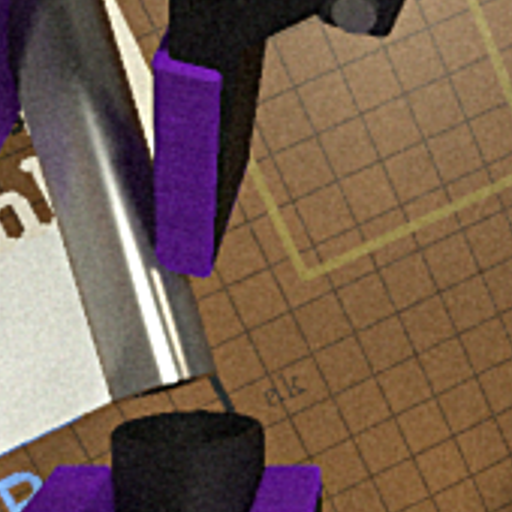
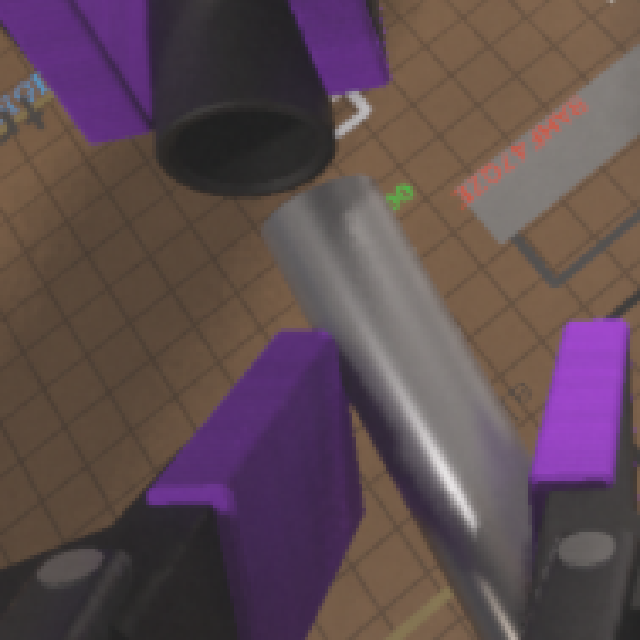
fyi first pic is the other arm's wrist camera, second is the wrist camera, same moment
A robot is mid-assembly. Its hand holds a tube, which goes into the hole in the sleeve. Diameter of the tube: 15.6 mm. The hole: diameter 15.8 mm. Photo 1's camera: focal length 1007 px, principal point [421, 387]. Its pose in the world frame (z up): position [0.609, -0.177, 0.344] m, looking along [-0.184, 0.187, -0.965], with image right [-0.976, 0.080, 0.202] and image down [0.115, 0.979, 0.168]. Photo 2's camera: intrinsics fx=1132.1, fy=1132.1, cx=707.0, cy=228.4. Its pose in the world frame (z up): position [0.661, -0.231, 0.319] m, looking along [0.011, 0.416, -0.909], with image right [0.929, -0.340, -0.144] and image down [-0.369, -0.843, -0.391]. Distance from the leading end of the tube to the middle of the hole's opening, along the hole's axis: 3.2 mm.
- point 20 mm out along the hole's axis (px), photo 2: [263, 301]
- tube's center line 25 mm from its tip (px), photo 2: [413, 378]
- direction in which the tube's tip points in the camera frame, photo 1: [0.29, 0.96, -0.01]
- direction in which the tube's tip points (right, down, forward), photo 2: [-0.52, -0.83, 0.19]
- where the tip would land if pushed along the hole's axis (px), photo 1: [166, 409]

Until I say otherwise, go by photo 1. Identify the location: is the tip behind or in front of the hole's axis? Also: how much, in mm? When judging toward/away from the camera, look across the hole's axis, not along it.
11.3 mm behind

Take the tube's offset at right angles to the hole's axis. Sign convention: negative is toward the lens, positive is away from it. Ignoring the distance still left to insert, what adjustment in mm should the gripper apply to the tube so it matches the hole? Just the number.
-11.3
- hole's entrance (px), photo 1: [188, 427]
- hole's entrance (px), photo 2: [249, 154]

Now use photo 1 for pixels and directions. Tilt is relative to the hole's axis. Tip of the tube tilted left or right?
Right

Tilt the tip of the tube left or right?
Left

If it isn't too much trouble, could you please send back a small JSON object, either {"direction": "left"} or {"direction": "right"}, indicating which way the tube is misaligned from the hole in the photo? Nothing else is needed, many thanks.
{"direction": "left"}

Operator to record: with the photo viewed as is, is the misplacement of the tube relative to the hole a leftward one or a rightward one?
Leftward
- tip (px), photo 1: [165, 387]
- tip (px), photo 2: [320, 209]
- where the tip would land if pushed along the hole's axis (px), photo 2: [317, 188]
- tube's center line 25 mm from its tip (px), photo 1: [115, 222]

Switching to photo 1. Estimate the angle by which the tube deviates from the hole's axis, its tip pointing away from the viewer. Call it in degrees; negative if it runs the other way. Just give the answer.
-16

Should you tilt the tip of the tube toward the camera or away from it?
away
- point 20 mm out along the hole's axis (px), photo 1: [181, 279]

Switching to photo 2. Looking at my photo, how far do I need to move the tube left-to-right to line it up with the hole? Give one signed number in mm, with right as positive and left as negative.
-7.5 mm

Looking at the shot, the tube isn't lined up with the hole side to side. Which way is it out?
Right
